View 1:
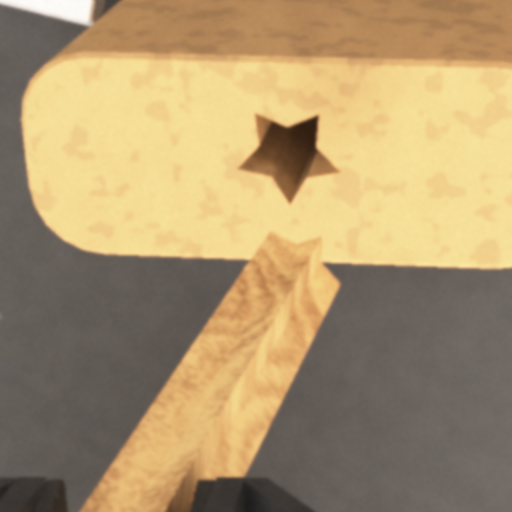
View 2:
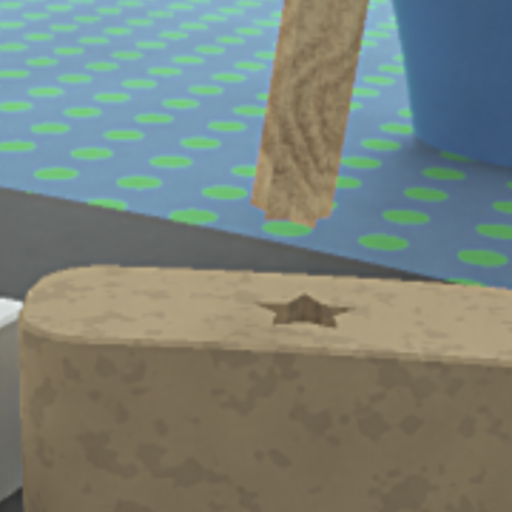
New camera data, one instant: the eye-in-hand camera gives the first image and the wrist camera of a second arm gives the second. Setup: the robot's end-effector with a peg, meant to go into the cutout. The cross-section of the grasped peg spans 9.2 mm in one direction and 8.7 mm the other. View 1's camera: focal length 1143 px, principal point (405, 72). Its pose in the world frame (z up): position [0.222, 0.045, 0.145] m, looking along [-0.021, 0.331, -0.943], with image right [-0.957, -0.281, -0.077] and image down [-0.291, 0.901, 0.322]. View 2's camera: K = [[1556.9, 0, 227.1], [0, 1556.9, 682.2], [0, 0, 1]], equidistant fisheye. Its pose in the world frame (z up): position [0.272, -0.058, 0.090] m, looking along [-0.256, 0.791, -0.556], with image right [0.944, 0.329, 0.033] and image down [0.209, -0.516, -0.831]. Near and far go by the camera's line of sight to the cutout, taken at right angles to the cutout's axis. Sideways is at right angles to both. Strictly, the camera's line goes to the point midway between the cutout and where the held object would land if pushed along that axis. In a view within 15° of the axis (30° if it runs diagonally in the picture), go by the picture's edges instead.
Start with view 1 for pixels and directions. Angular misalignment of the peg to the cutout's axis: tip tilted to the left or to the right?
right

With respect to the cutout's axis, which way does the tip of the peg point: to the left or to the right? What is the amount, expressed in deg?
right, 6 deg

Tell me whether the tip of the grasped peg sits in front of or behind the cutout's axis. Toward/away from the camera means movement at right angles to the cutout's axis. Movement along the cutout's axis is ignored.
behind

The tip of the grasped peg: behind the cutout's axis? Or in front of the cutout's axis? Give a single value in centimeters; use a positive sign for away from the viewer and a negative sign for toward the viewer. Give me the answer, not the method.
+0.77

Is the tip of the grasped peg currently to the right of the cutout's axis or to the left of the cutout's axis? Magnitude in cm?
right, 0.53 cm

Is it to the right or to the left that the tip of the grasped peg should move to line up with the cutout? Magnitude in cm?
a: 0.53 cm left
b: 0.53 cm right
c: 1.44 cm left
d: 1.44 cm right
a
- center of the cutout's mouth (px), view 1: (288, 155)
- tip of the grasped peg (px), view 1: (297, 267)
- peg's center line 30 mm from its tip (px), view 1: (193, 443)
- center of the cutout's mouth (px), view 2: (305, 311)
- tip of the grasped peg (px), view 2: (290, 214)
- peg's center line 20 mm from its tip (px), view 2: (319, 43)
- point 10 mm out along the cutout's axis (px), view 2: (310, 224)
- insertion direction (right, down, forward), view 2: [-0.03, 0.83, 0.56]
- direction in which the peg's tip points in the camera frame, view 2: [-0.15, 0.82, 0.56]
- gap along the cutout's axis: 0.84 cm
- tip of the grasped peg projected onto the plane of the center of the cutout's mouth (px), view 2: (286, 283)
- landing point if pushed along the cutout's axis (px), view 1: (310, 230)

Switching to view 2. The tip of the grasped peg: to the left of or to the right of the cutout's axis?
left
